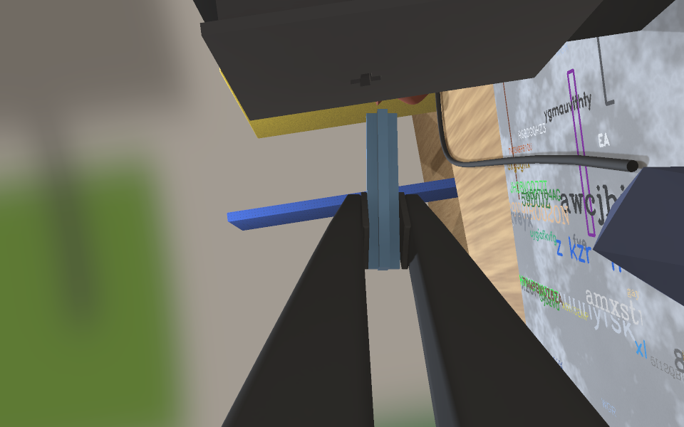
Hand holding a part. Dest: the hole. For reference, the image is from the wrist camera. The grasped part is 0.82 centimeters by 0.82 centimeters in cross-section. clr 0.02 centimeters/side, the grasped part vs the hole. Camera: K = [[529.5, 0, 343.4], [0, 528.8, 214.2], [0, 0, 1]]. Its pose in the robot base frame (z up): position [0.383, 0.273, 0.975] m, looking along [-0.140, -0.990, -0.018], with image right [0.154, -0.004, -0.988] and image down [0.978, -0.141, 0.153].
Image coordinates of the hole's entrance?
(365, 79)

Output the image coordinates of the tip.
(381, 114)

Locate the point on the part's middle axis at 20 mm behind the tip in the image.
(382, 186)

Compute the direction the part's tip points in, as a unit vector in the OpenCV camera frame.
[0.00, -0.98, 0.19]

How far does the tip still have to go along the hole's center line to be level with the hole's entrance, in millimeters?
10.8 mm

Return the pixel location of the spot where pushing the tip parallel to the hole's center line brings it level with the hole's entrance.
(374, 77)

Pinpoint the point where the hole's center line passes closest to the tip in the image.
(372, 117)

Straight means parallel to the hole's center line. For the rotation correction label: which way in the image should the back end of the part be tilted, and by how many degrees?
Right, 8°

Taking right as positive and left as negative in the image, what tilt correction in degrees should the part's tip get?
-8°

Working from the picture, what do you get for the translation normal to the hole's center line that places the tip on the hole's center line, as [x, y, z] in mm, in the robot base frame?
[0.0, -0.8, 2.5]

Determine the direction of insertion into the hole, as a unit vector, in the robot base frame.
[-1.00, 0.00, 0.00]

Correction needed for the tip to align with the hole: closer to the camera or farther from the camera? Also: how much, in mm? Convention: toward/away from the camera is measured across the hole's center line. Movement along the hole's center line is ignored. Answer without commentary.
0.5 mm farther

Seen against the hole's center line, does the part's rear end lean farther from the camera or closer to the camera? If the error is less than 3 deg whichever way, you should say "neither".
Closer

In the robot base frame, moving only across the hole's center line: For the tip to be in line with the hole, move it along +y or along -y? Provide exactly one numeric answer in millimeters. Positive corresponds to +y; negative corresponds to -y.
-0.8

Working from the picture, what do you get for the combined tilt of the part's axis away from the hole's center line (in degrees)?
9
